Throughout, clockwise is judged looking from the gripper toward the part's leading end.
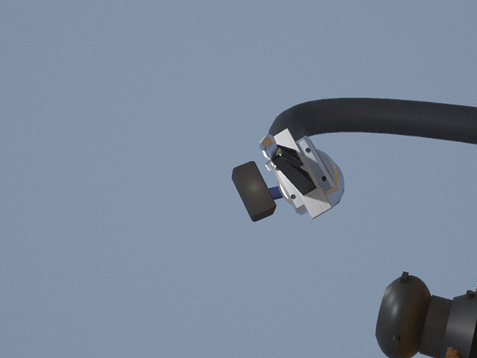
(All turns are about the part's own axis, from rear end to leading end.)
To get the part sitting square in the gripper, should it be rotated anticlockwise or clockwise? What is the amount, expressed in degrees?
20.5 degrees anticlockwise
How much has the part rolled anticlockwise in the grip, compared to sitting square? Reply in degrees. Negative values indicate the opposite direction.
-20.5
